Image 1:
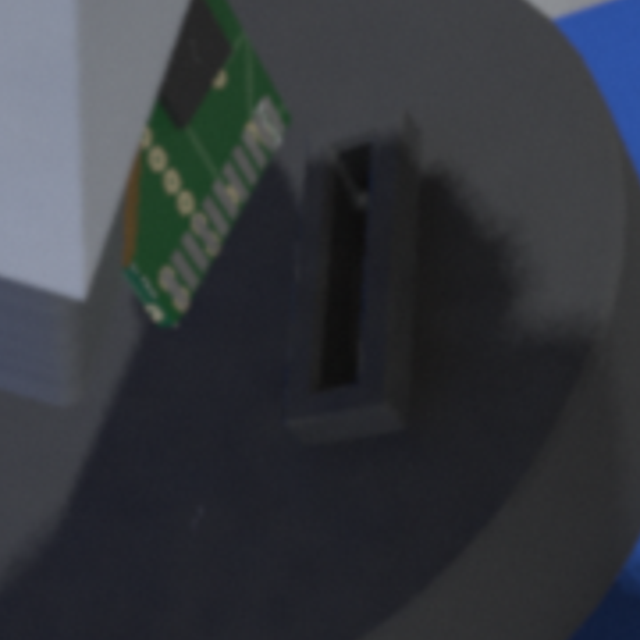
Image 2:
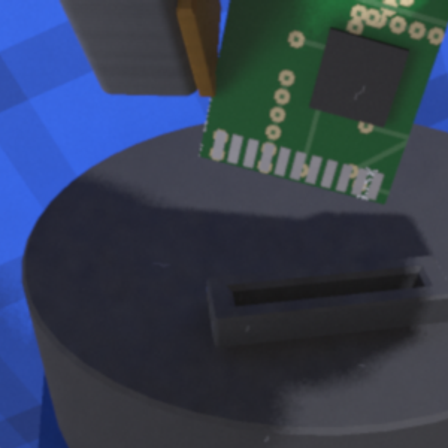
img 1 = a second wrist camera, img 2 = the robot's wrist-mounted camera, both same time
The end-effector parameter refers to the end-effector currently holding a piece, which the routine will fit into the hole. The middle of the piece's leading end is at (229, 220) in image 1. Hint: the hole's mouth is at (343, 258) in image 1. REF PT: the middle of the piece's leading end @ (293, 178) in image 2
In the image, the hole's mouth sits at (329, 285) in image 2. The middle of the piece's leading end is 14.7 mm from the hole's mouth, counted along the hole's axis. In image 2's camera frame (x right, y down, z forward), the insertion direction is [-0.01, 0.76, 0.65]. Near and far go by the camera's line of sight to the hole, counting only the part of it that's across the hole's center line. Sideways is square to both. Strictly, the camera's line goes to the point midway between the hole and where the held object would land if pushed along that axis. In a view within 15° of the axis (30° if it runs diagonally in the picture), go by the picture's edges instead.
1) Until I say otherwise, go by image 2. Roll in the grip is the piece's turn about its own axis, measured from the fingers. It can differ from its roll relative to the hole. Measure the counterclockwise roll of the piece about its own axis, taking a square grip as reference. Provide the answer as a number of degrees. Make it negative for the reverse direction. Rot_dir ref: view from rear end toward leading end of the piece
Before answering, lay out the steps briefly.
Across its leading end, its midline runs from (199, 154) to (384, 202)
Square in the fingers, that would run from (199, 154) to (384, 203)
So it's rolled about 0°
Answer: 0
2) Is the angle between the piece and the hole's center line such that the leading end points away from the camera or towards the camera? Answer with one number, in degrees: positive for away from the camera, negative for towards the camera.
-3
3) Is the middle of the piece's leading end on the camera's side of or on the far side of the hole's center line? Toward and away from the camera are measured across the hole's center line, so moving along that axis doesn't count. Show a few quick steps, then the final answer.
Image 2: leading end at (293, 178), hole at (329, 285)
Image 1: leading end at (229, 220), hole at (343, 258)
Let g be the gap along the axis, d the offset away from image 2's camera, and s the offset to the right in image 2
s ≈ -5.0 mm
In image 2 it looks 13.3 mm out along the axis: 0.82 g + 0.58 d + 0.02 s = 13.3
In image 1 it looks -5.1 mm across the axis (right is positive): -0.7 d + 0.71 s = -5.1
Solving: g = 14.8 mm, d = 2.2 mm
Answer: Far side
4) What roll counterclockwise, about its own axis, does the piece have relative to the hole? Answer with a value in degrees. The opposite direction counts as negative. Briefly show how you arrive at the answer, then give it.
Across its leading end, its midline runs from (199, 154) to (384, 202)
Matched to the hole, that would run from (199, 164) to (381, 192)
So it's rolled about 13° clockwise
Answer: -13
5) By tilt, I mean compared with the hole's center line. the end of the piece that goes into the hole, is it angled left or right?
left
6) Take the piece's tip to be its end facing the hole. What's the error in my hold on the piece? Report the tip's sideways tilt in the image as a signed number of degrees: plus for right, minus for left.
-14°
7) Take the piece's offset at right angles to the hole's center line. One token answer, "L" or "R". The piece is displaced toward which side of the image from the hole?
L
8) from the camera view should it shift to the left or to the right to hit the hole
to the right
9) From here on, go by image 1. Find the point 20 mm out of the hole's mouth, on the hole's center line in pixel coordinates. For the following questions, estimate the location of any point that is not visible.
(237, 128)
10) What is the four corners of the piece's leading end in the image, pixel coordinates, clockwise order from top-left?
(278, 123), (293, 120), (176, 327), (161, 328)
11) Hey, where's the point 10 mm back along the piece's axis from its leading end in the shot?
(171, 127)
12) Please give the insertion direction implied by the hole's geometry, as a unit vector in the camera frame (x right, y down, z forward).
[0.58, 0.36, 0.73]
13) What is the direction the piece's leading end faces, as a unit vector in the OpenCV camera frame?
[0.53, 0.59, 0.61]
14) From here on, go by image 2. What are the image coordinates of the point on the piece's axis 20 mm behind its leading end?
(337, 19)
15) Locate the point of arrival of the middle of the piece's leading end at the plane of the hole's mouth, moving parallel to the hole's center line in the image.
(293, 275)
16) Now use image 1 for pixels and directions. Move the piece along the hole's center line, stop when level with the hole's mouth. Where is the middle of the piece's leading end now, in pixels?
(308, 307)
